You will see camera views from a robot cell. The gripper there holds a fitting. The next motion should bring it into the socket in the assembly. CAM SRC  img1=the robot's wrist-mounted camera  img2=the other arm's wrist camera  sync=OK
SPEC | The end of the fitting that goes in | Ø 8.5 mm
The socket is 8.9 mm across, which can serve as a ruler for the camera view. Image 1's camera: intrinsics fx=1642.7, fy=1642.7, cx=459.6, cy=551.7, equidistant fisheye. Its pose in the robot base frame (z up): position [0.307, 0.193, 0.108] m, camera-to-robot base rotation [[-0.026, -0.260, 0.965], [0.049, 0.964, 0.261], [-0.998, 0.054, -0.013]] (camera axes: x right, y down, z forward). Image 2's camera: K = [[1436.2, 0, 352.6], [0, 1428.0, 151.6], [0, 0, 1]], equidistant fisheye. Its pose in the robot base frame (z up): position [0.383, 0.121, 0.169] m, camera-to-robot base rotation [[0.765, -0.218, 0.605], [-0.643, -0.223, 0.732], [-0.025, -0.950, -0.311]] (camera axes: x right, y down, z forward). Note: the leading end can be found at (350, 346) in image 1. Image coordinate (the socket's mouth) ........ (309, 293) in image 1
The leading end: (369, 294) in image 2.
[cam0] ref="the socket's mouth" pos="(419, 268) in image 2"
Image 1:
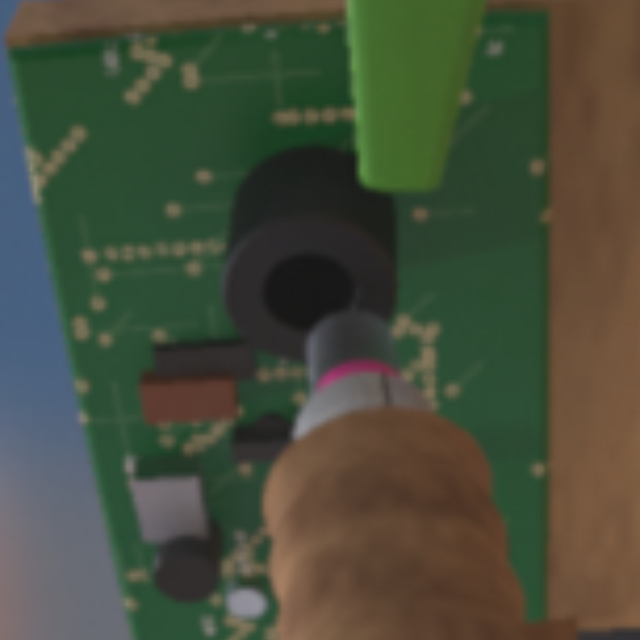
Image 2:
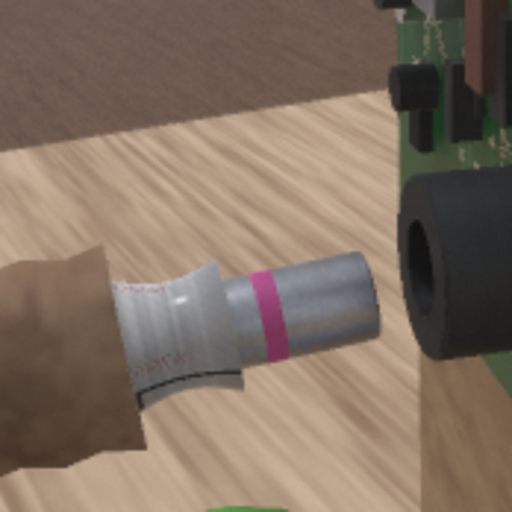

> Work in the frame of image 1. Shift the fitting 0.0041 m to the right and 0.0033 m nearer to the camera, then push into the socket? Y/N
No. That move goes the wrong way. Tilt the fitting's back end 6° to the left, pivoting on its leading end. Move the fitting 0.0041 m to the left and 0.0033 m nearer to the camera. Then push it straight in.
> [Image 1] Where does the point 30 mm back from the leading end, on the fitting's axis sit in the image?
(388, 554)
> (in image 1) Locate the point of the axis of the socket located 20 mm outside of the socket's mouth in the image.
(303, 421)
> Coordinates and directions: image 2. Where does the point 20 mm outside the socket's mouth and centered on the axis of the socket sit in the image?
(198, 292)
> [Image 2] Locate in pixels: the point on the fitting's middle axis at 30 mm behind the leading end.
(49, 362)
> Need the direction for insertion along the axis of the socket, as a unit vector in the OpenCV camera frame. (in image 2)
[0.97, -0.09, 0.20]
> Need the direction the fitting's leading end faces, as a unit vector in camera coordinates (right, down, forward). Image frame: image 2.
[0.96, -0.20, 0.17]
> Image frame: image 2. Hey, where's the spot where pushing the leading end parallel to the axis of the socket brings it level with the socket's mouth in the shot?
(409, 289)
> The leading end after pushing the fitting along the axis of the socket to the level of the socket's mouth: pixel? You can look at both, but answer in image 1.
(351, 323)
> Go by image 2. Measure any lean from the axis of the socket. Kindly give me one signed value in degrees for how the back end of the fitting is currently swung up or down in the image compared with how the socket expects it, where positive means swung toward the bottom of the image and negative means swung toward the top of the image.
+6°
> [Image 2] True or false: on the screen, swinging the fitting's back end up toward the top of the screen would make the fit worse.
False
